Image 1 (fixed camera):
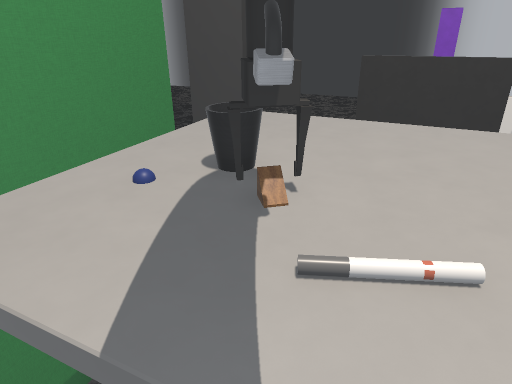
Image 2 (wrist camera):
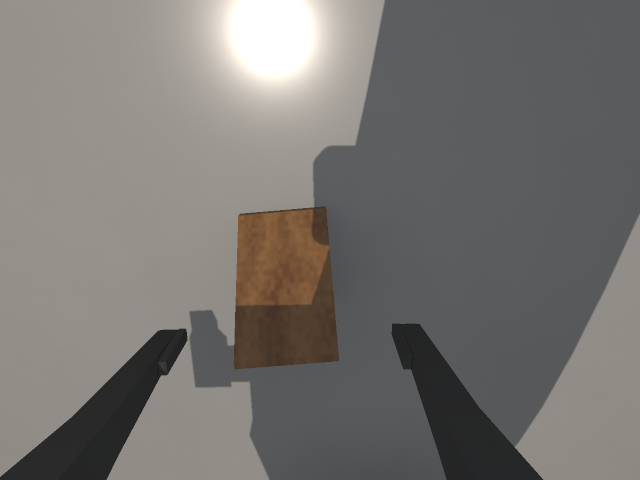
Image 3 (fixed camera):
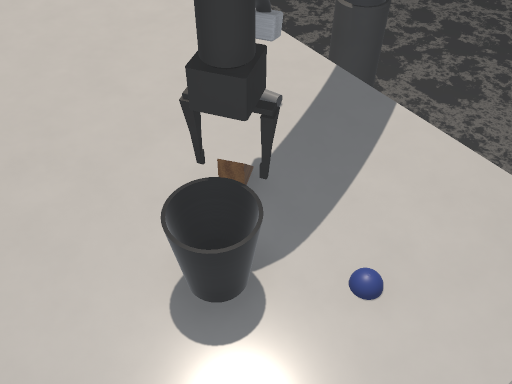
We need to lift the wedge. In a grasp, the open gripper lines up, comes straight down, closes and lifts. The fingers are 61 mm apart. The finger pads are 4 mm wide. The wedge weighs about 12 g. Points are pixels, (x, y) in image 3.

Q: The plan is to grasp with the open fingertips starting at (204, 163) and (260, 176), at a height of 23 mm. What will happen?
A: It's held firmly, and lifts cleanly.
